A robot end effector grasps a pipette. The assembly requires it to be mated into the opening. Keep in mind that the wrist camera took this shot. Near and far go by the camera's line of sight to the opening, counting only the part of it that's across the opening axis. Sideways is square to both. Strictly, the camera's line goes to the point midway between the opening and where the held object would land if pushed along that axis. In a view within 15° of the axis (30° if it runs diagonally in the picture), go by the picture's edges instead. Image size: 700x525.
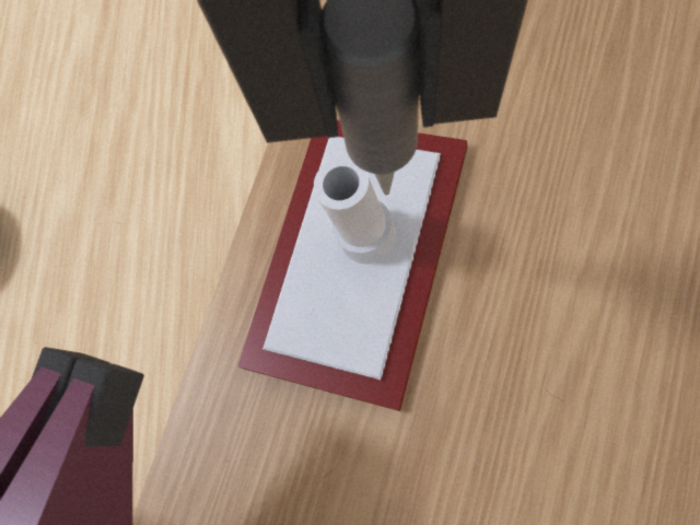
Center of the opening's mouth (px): (340, 183)
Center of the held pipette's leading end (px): (386, 192)
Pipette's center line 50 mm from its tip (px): (378, 106)
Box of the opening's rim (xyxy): [322, 166, 359, 200]
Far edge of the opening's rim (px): (334, 167)
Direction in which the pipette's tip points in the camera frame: [0.09, 0.25, 0.96]
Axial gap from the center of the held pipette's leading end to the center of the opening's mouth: 8 mm
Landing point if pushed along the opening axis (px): (390, 202)
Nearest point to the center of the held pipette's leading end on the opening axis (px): (335, 171)
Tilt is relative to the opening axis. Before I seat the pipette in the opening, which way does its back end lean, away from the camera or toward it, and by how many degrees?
Toward the camera, by 6 degrees.
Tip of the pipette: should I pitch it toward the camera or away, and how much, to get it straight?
Toward, 6°
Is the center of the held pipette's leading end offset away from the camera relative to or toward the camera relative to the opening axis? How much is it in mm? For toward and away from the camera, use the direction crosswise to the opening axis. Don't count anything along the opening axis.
Toward, 12 mm
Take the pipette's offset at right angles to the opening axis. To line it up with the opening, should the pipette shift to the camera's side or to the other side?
the other side
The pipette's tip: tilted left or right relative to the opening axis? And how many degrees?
Left, 5°
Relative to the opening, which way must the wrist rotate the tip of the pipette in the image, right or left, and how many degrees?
Right, 5 degrees
